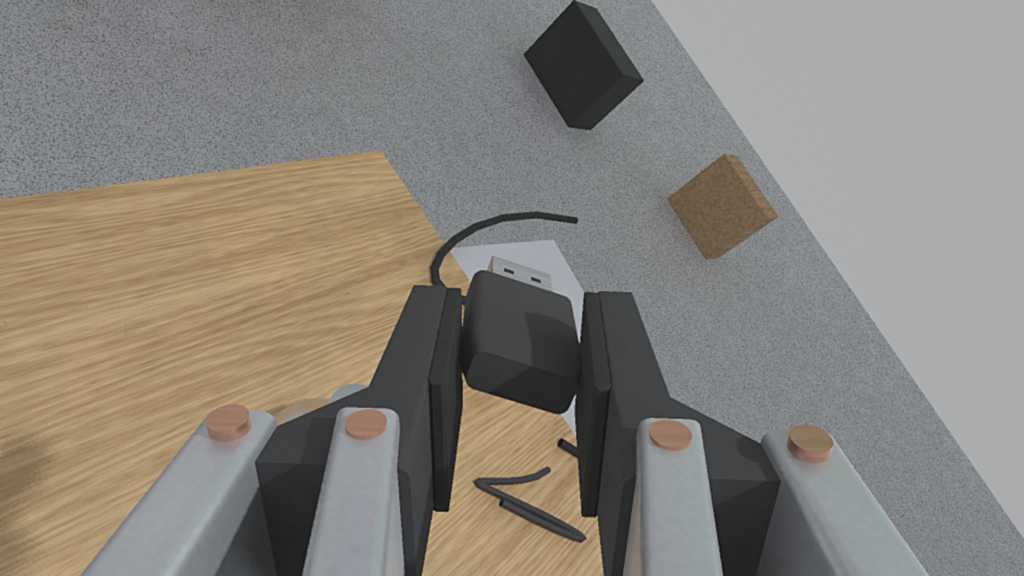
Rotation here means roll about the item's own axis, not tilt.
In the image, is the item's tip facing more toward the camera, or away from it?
Away
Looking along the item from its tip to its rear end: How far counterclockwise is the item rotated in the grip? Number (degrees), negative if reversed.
18
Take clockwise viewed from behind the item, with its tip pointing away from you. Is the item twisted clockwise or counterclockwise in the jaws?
Clockwise
